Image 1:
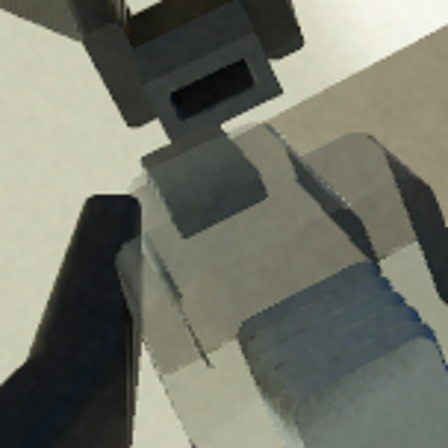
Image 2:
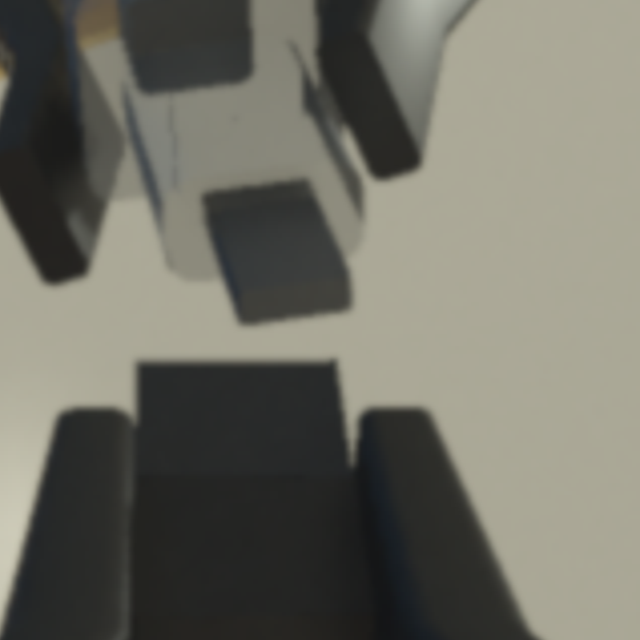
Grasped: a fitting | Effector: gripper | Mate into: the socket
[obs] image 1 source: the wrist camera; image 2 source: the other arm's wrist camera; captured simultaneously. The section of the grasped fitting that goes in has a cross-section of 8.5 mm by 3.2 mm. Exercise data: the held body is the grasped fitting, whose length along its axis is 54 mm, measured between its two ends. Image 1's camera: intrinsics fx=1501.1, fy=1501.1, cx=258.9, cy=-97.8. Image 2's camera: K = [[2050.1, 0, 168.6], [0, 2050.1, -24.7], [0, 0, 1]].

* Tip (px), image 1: (183, 152)
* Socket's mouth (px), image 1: (213, 89)
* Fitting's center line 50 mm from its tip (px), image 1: (360, 395)
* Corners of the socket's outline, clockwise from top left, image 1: (169, 94), (244, 58), (257, 85), (182, 121)
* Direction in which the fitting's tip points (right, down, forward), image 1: [-0.28, -0.16, 0.94]
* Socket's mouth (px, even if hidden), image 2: (235, 408)
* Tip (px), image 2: (296, 301)
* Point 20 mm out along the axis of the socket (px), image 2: (224, 247)
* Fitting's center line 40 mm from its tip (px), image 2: (198, 56)
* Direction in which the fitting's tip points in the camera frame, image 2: [0.16, 0.40, -0.90]
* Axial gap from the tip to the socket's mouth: 12.3 mm
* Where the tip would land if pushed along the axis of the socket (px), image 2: (308, 405)
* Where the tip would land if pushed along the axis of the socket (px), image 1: (171, 107)
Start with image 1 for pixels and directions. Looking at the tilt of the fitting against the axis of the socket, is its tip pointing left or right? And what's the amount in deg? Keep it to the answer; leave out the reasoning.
Left, 8°
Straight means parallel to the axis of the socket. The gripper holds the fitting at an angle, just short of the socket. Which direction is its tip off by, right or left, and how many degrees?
Left, 8 degrees
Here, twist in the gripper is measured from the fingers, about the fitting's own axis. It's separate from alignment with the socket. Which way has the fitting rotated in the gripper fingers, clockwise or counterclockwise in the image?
Counterclockwise
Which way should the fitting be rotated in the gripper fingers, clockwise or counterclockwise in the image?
Clockwise
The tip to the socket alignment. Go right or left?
Right
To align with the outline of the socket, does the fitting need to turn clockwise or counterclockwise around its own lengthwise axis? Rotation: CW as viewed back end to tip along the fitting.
Counterclockwise
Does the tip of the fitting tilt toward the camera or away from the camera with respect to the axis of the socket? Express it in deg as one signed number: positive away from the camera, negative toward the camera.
1
